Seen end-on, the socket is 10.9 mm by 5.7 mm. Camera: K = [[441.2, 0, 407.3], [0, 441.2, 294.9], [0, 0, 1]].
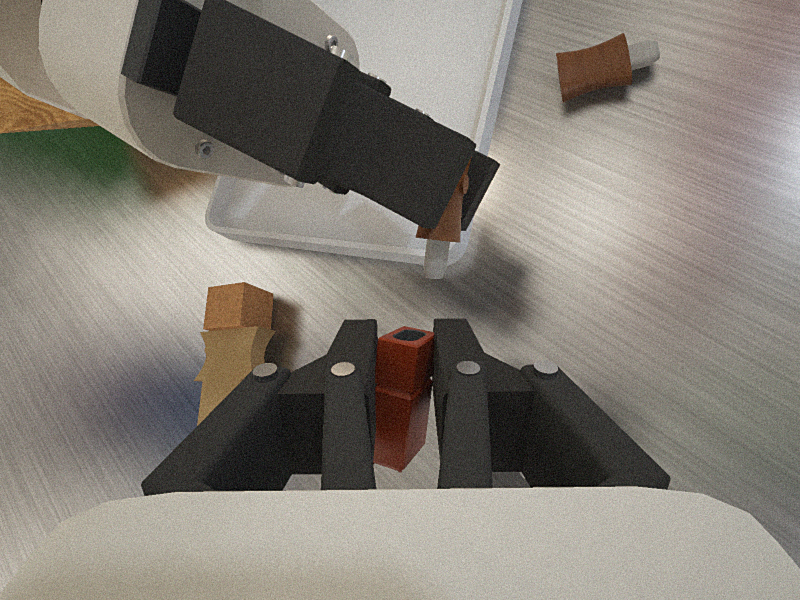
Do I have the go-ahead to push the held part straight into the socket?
Not yet. Shift the held part 4 mm to the left and 12 mm toward the viewer. Then push it straight in.
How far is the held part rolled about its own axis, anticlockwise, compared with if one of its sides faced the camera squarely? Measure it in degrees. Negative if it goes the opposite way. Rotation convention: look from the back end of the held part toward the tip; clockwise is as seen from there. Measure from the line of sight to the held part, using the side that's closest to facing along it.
-18
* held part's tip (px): [433, 277]
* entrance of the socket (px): [409, 334]
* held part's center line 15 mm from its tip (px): [441, 219]
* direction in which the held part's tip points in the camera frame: [-0.12, 0.98, 0.14]
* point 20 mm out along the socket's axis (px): [419, 251]
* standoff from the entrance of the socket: 13 mm
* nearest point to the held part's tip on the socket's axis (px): [415, 282]
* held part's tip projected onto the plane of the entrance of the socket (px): [428, 325]
